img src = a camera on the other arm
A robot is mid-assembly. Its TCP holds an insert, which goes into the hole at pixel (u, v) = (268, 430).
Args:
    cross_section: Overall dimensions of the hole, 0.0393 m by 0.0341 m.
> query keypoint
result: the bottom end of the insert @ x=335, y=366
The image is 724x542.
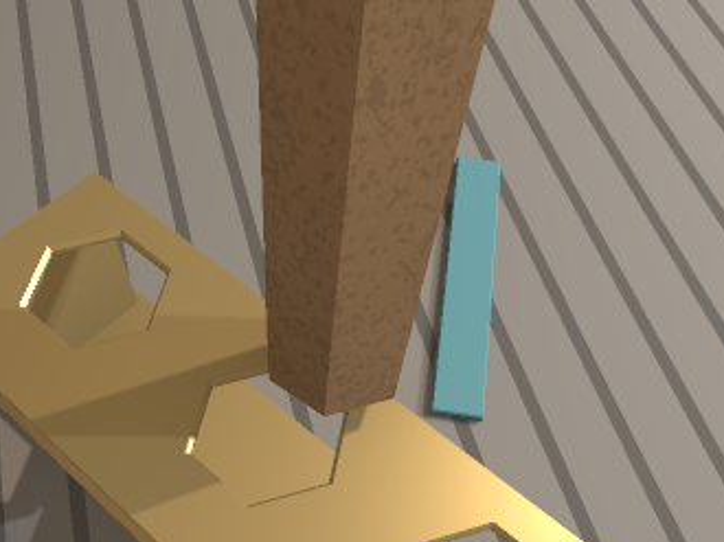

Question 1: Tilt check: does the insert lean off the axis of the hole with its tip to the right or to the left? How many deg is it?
right, 0.8°
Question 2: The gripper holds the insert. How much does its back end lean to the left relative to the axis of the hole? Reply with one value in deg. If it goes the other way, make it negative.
+0.8
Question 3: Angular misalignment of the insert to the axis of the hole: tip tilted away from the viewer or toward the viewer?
toward
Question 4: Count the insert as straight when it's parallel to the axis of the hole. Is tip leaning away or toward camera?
toward
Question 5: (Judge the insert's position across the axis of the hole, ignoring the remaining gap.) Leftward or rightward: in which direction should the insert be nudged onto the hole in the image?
Leftward
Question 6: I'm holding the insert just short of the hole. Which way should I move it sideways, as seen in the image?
Left.
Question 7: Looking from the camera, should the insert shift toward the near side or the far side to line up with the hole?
Near side
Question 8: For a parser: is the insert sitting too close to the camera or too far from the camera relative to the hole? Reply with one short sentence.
It is too far from the camera.
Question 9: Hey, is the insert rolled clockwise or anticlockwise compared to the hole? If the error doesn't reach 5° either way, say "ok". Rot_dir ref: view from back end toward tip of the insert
ok
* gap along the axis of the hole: 3.8 mm
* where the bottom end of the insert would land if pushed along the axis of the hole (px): x=334, y=375
